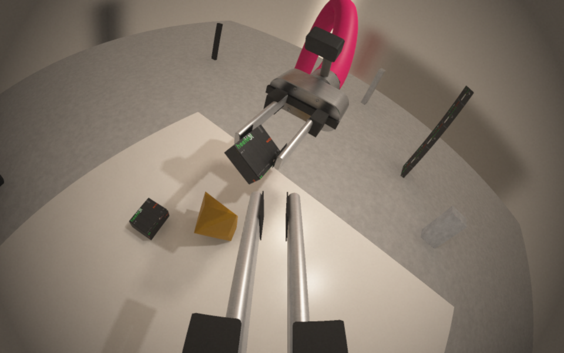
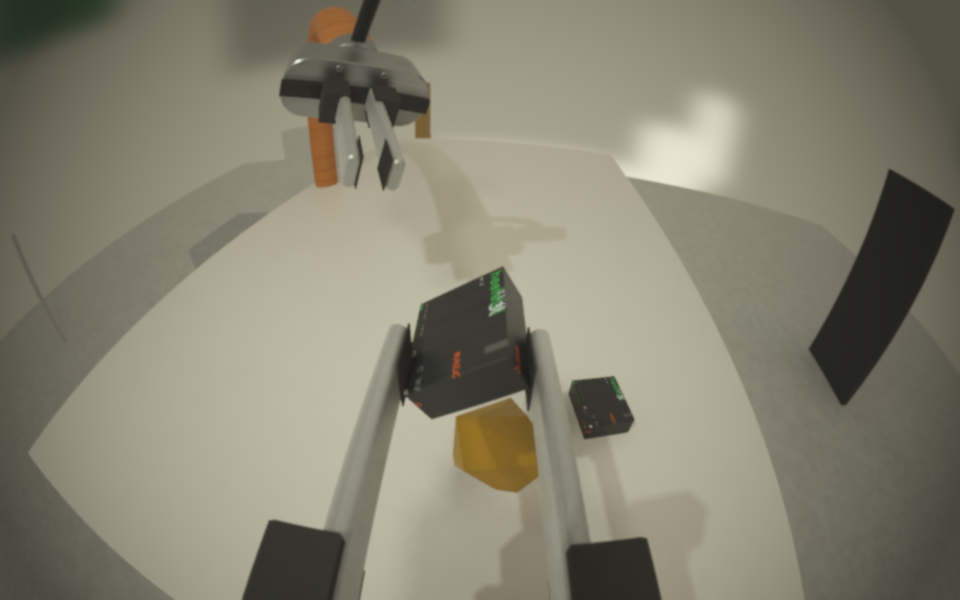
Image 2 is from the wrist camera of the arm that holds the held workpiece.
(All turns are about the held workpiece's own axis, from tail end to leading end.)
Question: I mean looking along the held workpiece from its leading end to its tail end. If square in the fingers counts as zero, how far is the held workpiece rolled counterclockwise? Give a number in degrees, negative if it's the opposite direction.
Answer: -31
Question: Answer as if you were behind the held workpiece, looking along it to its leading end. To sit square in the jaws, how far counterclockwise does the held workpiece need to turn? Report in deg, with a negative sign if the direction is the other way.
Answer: -31
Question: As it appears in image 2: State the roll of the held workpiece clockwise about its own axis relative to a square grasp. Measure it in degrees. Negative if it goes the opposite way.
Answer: -31
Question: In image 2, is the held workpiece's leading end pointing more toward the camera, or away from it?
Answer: away
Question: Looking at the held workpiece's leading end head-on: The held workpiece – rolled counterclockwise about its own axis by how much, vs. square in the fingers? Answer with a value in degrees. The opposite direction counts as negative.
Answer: -31
